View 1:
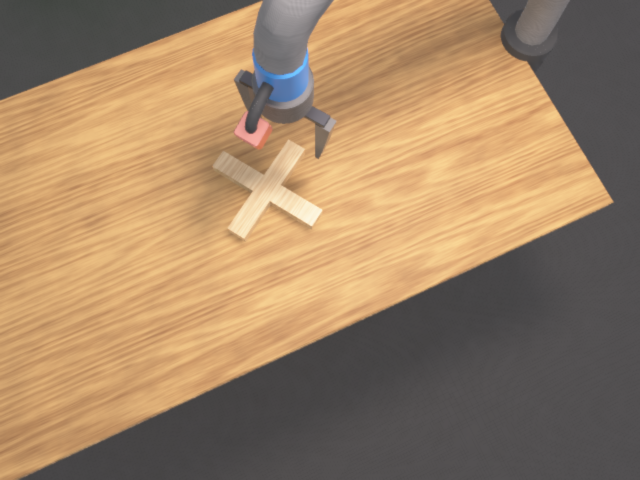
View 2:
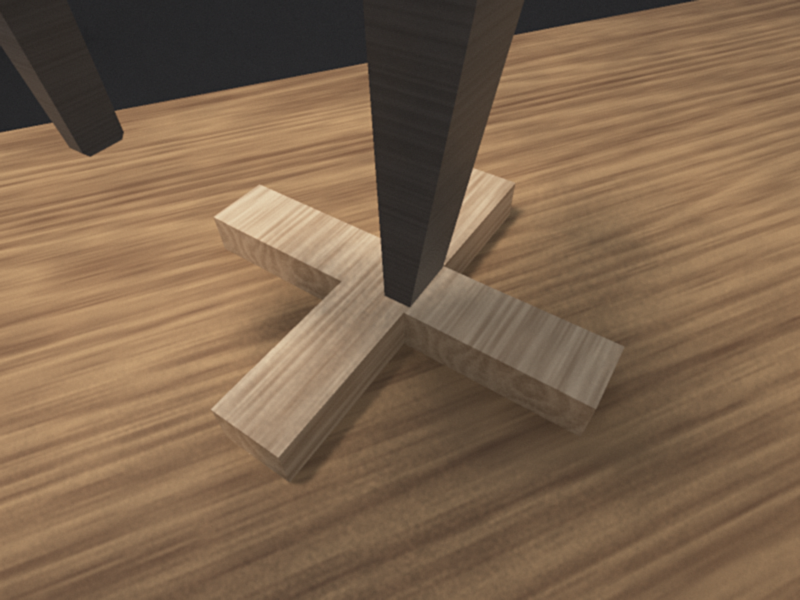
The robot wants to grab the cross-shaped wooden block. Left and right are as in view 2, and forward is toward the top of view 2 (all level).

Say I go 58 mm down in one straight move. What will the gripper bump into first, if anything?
Nothing
